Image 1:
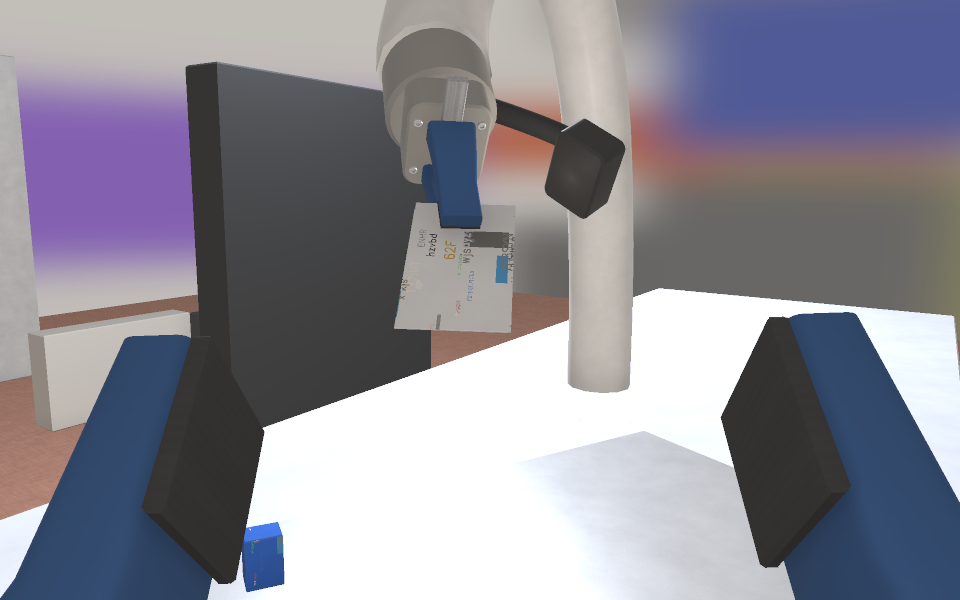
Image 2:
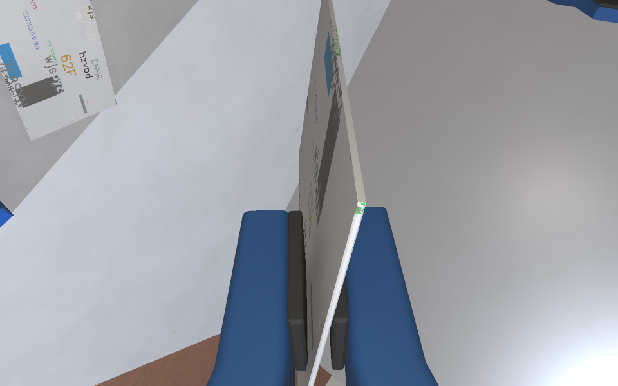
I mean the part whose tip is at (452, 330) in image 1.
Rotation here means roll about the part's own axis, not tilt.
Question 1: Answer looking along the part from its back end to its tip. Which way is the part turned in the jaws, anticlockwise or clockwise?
clockwise
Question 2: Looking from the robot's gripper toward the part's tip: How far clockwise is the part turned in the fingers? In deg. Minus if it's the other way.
10
